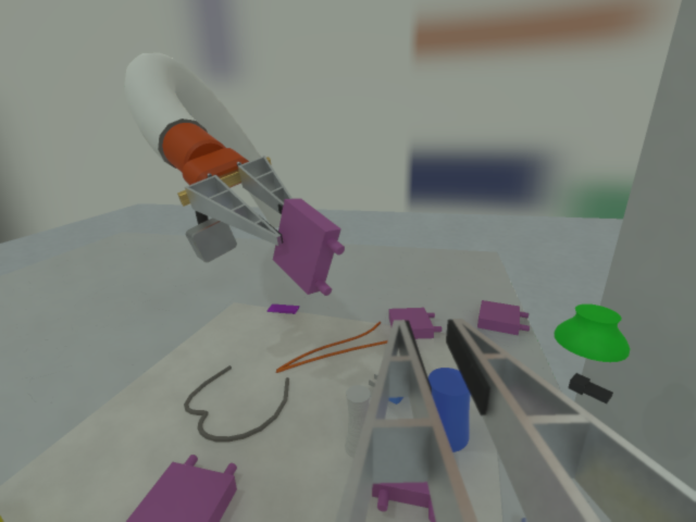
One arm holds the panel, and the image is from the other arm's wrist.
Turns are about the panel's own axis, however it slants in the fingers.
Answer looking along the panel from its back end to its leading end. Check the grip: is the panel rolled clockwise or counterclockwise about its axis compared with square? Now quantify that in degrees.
counterclockwise, 21 deg

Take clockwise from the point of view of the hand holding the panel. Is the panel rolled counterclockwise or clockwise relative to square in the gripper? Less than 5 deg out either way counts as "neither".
counterclockwise

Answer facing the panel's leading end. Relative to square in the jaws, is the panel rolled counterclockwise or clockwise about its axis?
clockwise
